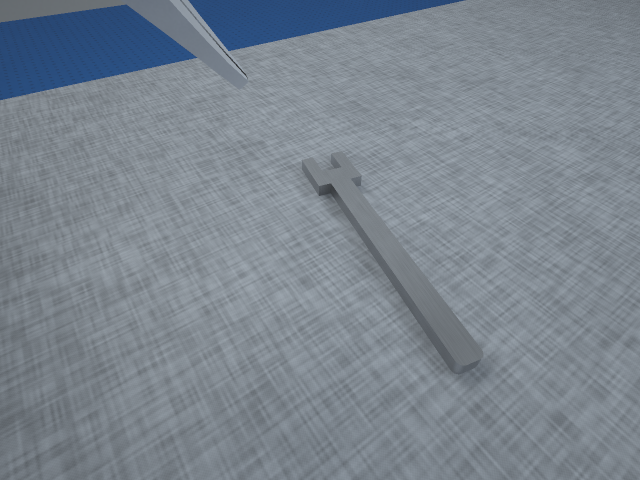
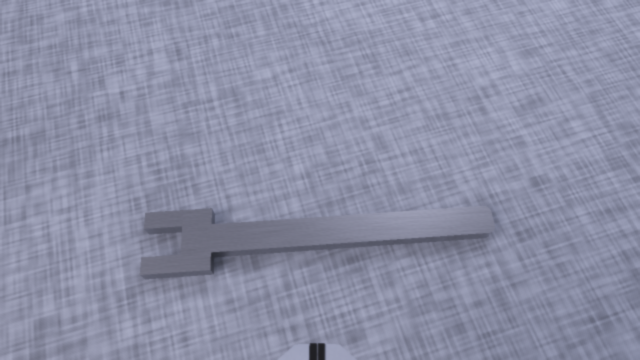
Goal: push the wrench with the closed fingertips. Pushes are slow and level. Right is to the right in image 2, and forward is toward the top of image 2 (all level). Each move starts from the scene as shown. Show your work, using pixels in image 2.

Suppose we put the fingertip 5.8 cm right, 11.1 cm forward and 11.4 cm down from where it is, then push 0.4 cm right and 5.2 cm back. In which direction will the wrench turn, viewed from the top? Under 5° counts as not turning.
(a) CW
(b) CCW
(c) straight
Center of mass: (304, 234)
Path: (414, 177) to (429, 261)
Looking along the push, its line passes 6.9 cm left of the center of mass.
Pushing on the left turns it clockwise.
Answer: a

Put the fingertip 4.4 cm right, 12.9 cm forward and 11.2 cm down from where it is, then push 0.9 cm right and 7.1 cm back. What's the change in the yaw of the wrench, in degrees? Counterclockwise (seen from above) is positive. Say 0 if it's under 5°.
Center of mass: (304, 234)
Path: (388, 151) to (412, 262)
Looking along the push, its line passes 5.8 cm left of the center of mass.
Pushing on the left turns it clockwise.
Answer: -19

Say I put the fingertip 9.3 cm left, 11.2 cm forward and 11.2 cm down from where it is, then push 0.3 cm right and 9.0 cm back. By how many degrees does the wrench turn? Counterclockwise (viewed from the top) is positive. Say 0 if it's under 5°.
Center of mass: (304, 234)
Path: (162, 174) to (143, 329)
Looking along the push, its line passes 8.4 cm right of the center of mass.
Pushing on the right turns it counterclockwise.
Answer: 31

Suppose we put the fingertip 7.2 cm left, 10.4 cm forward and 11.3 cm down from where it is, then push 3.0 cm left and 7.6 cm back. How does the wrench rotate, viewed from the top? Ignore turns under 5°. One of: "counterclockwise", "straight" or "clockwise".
Center of mass: (304, 234)
Path: (196, 187) to (122, 319)
Looking along the push, its line passes 7.1 cm right of the center of mass.
Pushing on the right turns it counterclockwise.
Answer: counterclockwise

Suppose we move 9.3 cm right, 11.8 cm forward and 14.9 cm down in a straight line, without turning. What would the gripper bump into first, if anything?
Path of the gripper's tip: (317, 350) to (454, 191)
Height above the table: 11.8 cm to -3.1 cm
After 15.2 cm, a finger hits the wrench at (435, 217).
Answer: The wrench

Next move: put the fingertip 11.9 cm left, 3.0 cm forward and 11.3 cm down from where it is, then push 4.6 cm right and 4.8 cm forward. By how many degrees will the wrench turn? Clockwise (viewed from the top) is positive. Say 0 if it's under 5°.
Center of mass: (304, 234)
Path: (92, 313) to (189, 227)
Looking along the push, its line passes 5.0 cm left of the center of mass.
Pushing on the left turns it clockwise.
Answer: 14

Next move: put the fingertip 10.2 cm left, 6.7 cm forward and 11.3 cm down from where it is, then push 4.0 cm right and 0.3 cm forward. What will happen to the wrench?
Center of mass: (304, 234)
Path: (135, 246) to (207, 240)
The line of the push goes through the center of mass.
That leaves almost no lever to turn it.
Answer: It slides along with almost no turn.

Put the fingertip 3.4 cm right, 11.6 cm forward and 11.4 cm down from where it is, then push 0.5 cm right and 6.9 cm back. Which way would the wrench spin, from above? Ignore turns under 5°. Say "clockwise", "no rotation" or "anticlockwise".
Center of mass: (304, 234)
Path: (374, 170) to (390, 283)
Looking along the push, its line passes 4.5 cm left of the center of mass.
Pushing on the left turns it clockwise.
Answer: clockwise
